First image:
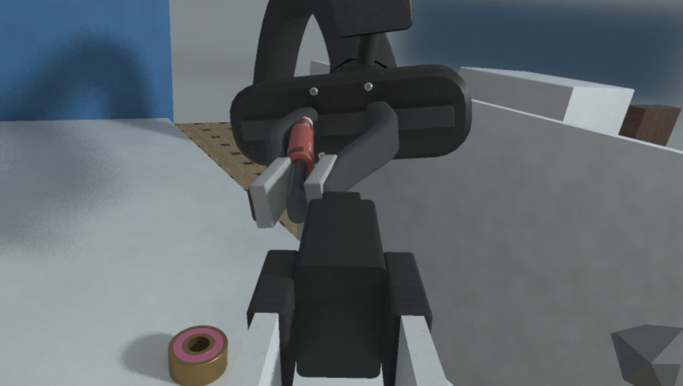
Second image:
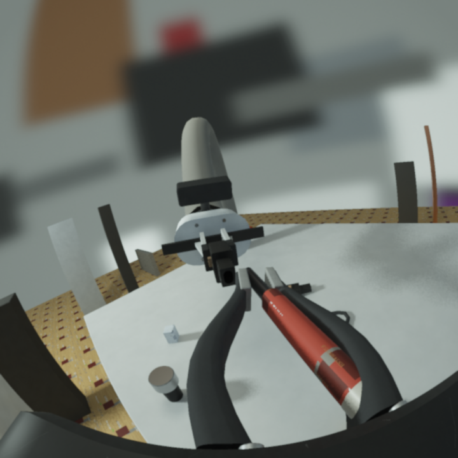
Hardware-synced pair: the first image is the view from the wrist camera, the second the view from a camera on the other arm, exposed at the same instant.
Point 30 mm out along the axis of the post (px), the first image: (293, 254)
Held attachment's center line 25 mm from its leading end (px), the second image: (223, 265)
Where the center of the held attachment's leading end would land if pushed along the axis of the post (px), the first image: (340, 209)
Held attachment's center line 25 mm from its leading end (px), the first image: (340, 252)
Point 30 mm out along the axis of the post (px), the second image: (236, 260)
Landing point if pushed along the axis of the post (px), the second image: (229, 278)
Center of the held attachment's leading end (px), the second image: (228, 277)
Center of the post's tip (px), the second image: (247, 273)
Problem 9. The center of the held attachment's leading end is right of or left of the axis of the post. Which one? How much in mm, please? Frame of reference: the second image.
Left, 14.2 mm
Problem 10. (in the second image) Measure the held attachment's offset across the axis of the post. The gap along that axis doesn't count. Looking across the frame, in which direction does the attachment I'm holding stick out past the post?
To the left.
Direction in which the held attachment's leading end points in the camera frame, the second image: [0.18, 0.19, -0.97]
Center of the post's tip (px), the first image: (297, 209)
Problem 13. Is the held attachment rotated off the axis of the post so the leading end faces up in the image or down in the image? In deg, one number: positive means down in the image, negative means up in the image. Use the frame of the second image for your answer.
0
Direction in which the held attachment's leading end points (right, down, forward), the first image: [0.01, -0.37, 0.93]
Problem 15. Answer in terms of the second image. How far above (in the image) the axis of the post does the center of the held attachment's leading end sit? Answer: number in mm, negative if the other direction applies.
-2.5
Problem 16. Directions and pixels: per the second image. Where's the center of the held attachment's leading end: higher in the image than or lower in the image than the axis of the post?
Lower
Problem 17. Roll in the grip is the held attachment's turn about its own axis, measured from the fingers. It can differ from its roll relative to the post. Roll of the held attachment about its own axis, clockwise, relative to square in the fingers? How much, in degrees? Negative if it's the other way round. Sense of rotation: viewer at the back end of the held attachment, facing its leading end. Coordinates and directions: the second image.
0
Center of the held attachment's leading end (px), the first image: (341, 213)
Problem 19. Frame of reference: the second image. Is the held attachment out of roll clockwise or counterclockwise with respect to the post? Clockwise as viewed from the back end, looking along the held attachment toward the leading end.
Clockwise
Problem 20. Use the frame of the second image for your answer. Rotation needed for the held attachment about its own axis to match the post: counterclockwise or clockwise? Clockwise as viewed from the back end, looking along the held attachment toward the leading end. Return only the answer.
Counterclockwise
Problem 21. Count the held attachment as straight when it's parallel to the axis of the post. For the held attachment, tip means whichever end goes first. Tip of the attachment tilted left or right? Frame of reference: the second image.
Left
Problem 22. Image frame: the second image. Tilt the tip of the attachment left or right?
Right
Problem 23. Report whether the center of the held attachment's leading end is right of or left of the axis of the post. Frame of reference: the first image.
Right
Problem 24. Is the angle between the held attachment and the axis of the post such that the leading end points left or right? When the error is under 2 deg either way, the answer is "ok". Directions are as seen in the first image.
Right
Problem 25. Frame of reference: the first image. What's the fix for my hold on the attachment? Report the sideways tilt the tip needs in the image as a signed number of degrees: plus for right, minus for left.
-5°
